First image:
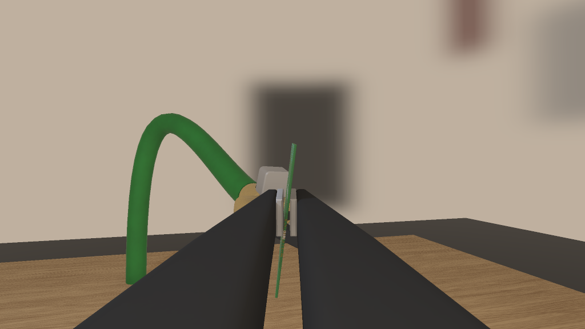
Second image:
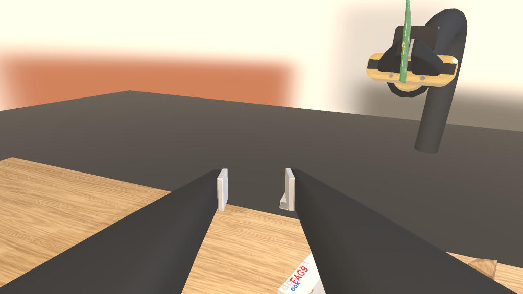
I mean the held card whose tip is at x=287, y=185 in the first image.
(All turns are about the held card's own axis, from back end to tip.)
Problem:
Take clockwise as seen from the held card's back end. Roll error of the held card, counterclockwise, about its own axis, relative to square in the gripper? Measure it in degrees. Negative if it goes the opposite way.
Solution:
-7.4
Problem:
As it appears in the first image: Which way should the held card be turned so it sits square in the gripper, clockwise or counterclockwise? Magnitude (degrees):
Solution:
counterclockwise, 7.4°
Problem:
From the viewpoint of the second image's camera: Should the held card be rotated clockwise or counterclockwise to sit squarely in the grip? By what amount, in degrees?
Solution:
clockwise, 7.4°
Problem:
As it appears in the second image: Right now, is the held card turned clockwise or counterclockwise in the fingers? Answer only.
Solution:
counterclockwise
